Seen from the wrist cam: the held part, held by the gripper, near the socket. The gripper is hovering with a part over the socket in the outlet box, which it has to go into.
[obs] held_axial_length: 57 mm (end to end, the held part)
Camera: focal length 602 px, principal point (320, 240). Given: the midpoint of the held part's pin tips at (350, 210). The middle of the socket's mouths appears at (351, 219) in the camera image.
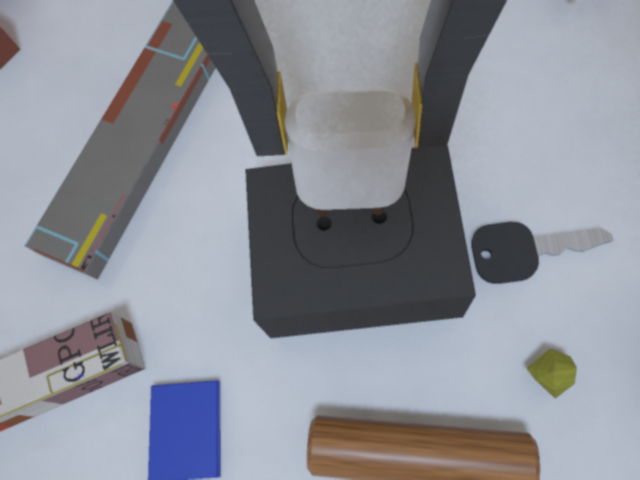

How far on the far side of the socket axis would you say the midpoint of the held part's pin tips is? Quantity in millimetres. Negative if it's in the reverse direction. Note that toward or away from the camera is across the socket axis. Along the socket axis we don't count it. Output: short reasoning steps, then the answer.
Lower end at (350, 210), socket at (351, 219)
Gap along the axis ≈ 2.5 mm
Pushed straight in, it lands at (350, 213)
Its miss has a component of 6.2 px away from the camera
Scale that way ≈ 2.7 px/mm
Offset = 6.2 / 2.7 = 2.3 mm
So: 2.3

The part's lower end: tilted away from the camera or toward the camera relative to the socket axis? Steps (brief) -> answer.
Lower end at (350, 210)
50 mm back along its center line: (350, 127)
If it were straight, that would be at (340, 137)
The difference has a component of 8.6 px away from the camera
At about 3.35 px/mm, that's 8.6 / 3.35 = 2.6 mm
Its top leans asin(2.6 / 50) = 3° that way, so its lower end points toward the camera
So: Toward

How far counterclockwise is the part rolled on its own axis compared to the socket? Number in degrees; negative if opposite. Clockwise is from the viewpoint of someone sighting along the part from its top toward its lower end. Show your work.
Across its lower end, its midline runs from (315, 212) to (384, 209)
Matched to the socket, that would run from (316, 214) to (383, 207)
So it's rolled about 4° clockwise
So: -4

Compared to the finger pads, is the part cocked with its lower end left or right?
Left

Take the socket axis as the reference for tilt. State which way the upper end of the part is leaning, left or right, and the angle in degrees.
Right, 3 degrees

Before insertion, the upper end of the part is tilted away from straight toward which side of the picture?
Right
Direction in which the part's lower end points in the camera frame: [0.05, 0.39, 0.92]
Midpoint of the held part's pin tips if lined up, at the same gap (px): (351, 216)
